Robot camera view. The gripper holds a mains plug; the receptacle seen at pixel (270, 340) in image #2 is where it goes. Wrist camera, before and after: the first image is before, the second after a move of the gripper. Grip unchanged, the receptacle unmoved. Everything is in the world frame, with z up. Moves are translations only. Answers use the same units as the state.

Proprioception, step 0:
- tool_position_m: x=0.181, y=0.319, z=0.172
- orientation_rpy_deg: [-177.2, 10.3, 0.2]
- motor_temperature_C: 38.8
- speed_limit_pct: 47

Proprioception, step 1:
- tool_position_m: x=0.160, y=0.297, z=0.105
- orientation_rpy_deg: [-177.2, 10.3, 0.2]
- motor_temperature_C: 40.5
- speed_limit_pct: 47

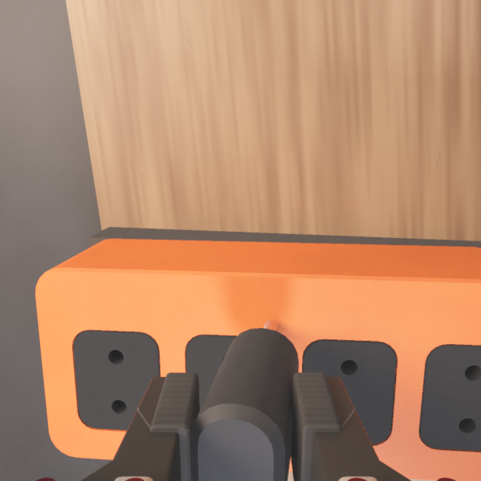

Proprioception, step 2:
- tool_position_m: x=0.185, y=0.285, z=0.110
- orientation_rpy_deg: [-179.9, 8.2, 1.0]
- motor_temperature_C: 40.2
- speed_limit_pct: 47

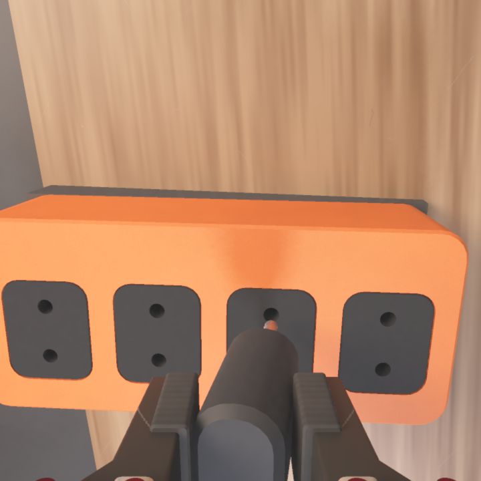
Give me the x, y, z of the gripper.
x=0.185, y=0.285, z=0.110
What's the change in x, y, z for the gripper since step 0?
x=0.004, y=-0.034, z=-0.062
